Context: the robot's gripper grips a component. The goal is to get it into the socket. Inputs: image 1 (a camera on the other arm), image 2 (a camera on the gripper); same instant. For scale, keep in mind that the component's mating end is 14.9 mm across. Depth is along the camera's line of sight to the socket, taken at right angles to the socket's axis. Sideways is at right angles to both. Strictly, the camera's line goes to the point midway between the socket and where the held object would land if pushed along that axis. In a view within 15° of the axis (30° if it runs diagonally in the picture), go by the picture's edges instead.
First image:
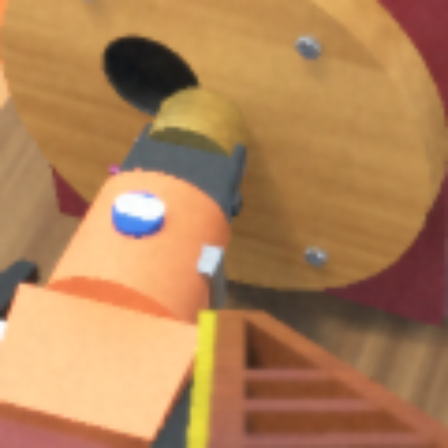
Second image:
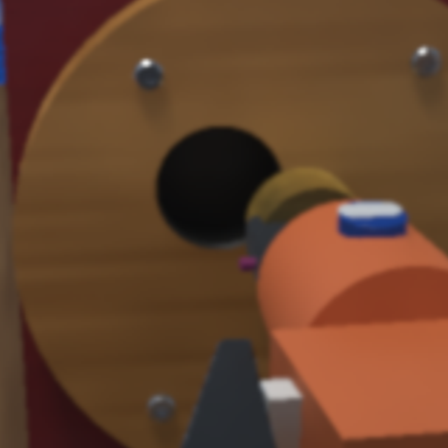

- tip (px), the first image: (208, 115)
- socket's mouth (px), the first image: (151, 78)
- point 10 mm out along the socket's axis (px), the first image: (123, 120)
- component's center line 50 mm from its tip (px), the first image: (95, 375)
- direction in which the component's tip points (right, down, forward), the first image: [0.29, -0.73, 0.62]
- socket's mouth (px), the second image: (219, 188)
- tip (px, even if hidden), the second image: (296, 213)
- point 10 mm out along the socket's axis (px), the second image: (228, 212)
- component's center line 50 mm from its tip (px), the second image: (434, 416)
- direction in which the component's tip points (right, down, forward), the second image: [-0.12, -0.26, 0.96]
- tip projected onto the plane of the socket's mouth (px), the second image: (295, 211)
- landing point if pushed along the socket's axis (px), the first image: (211, 111)

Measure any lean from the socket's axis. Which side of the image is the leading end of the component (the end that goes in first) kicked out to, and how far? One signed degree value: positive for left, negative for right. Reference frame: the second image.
4°

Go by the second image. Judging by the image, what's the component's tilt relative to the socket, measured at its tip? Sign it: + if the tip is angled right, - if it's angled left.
-4°

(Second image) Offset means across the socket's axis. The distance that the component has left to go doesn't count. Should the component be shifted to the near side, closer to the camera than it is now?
Yes

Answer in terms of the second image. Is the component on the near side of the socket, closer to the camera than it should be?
No
